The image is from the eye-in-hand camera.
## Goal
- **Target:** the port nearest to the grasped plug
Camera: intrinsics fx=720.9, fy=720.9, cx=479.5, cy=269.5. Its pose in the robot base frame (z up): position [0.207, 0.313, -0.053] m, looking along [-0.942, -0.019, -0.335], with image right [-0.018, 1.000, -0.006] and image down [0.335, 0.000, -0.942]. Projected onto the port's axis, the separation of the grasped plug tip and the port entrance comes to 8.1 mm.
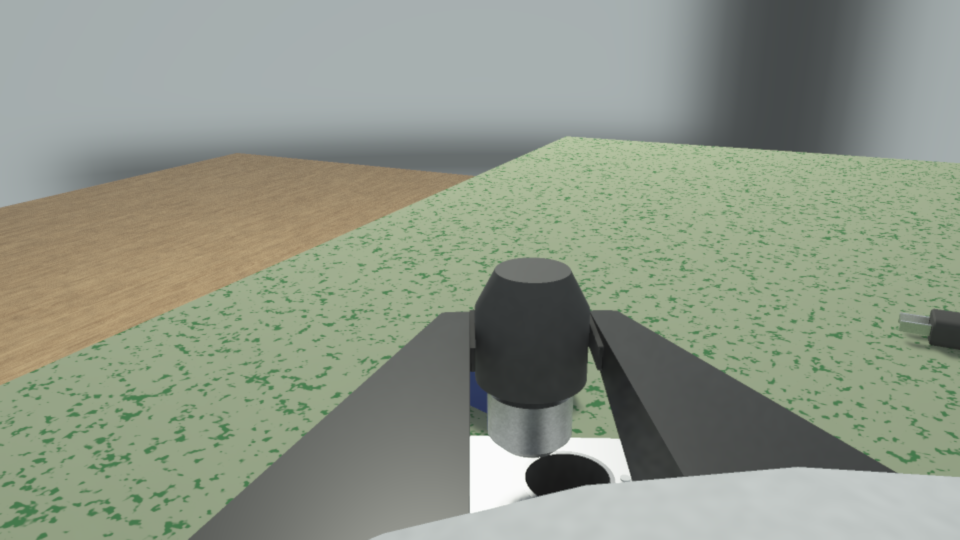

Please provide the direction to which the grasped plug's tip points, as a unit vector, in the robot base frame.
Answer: [0.00, 0.00, -1.00]

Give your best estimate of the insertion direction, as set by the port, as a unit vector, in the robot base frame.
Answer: [0.00, 0.00, -1.00]

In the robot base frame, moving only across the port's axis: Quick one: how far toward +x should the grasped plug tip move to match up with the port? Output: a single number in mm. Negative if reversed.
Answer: +0.2

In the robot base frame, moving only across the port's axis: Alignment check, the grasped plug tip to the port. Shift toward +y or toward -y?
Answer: +y

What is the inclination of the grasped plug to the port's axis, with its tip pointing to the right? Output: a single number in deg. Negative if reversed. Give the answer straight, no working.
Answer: 0

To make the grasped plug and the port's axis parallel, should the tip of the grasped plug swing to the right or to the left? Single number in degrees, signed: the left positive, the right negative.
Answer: 0

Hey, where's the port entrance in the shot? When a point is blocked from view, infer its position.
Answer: (567, 478)

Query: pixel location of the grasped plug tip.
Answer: (529, 441)

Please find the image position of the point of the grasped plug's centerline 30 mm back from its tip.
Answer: (532, 294)

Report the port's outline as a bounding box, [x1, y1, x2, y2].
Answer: [524, 453, 610, 505]

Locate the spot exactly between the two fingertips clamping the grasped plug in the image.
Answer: (528, 319)

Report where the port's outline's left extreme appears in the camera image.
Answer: (524, 475)

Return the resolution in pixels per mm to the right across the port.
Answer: 5.2

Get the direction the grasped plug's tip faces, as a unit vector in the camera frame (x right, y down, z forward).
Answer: [0.01, 0.94, 0.33]

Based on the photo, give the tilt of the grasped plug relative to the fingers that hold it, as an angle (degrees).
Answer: 90°

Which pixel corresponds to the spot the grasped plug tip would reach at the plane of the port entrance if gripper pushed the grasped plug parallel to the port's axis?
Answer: (528, 477)
